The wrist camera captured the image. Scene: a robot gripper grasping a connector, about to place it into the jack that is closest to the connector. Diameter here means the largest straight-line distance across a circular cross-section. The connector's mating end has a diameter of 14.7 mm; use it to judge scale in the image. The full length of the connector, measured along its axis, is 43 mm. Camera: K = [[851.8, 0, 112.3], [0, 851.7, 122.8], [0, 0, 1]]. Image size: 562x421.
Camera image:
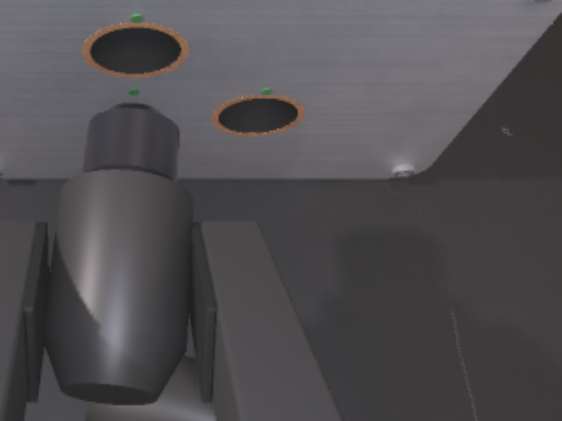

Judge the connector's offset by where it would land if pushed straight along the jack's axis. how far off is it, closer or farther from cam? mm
farther, 1.0 mm
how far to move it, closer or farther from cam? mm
closer, 1.0 mm
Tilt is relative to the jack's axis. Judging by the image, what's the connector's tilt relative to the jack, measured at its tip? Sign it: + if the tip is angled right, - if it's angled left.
5°
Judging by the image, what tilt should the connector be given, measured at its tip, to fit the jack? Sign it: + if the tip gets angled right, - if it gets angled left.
-5°
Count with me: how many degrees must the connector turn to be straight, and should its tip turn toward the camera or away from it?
3 degrees, toward the camera.
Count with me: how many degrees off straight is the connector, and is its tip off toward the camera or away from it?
3 degrees, away from the camera.
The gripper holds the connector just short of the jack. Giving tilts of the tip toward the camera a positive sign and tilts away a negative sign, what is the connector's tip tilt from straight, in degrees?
-3°
